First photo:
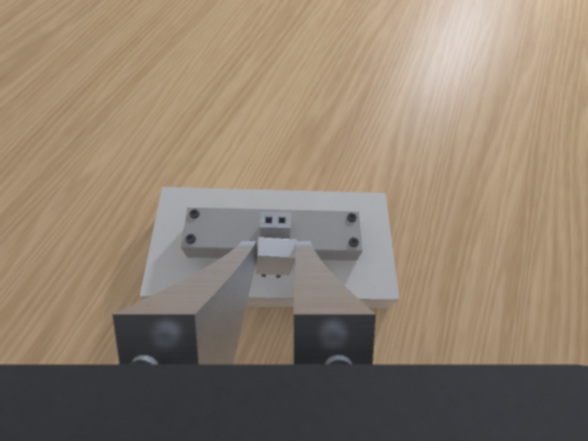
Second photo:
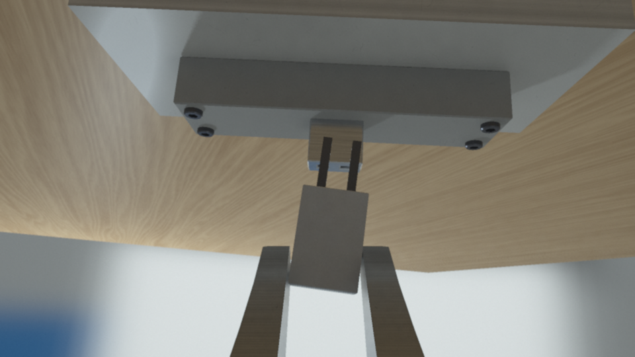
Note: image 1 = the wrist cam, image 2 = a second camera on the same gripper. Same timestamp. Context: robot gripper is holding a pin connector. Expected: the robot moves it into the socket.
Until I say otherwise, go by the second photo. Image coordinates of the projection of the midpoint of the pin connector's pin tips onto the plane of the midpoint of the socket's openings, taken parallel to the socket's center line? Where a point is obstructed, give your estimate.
[342, 129]
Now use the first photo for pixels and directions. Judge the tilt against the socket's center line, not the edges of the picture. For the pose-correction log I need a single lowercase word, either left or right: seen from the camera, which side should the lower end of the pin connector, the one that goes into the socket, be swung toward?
right
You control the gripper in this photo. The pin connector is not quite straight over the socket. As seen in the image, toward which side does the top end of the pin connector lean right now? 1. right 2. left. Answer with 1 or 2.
1
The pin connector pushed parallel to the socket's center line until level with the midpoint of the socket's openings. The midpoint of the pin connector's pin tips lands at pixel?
[270, 277]
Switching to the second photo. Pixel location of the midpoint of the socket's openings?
[334, 167]
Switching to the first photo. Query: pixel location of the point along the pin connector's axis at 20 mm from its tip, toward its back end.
[273, 262]
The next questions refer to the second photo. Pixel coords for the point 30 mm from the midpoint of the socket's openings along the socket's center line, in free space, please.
[330, 253]
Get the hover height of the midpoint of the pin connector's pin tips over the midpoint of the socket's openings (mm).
3.2
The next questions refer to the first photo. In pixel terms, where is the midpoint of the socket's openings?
[275, 220]
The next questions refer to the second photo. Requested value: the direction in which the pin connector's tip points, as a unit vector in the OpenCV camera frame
[0.14, -0.95, 0.27]
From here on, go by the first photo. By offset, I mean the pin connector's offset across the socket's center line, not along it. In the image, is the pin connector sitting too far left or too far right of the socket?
Left
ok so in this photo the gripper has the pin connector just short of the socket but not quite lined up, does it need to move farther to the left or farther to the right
farther to the right
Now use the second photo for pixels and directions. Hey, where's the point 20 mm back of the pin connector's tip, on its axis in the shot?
[332, 211]
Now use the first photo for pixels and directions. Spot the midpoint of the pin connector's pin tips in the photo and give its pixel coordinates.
[270, 275]
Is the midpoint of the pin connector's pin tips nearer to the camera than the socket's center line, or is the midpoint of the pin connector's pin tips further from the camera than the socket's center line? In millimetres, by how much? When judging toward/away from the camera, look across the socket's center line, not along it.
35.3 mm nearer
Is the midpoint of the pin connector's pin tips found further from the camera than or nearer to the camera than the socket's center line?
Nearer
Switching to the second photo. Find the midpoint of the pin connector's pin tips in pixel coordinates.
[342, 140]
